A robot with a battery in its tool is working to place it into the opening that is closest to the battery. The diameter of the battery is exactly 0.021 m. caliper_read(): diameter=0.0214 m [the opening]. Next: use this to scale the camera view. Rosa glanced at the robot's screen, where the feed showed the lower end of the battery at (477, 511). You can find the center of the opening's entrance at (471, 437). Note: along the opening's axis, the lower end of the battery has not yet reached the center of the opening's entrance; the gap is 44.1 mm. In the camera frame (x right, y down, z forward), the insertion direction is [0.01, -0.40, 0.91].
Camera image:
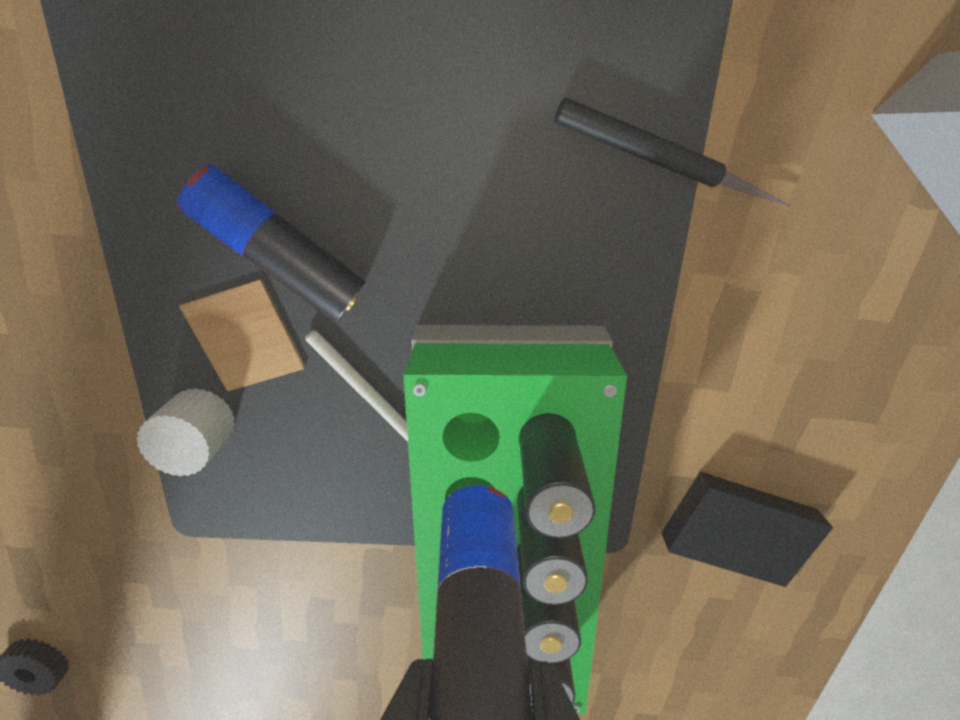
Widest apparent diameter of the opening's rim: 57 px
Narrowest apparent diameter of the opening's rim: 49 px
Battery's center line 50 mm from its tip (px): (480, 687)
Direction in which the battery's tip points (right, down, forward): [-0.02, -0.50, 0.86]
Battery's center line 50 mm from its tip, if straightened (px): (472, 670)
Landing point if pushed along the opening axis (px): (480, 432)
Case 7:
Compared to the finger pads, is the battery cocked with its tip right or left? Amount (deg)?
Left, 2.0 degrees
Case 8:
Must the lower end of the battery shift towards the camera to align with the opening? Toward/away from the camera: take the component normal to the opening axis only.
No
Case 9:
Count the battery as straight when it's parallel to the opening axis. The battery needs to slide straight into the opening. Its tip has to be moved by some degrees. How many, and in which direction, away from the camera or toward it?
6.4 degrees, away from the camera.
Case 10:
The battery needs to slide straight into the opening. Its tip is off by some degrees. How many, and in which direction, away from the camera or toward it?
6.4 degrees, toward the camera.
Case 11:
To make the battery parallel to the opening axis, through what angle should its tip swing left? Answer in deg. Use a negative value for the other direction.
-2.2
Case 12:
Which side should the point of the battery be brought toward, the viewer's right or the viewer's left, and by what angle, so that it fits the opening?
The viewer's right, 2.2°
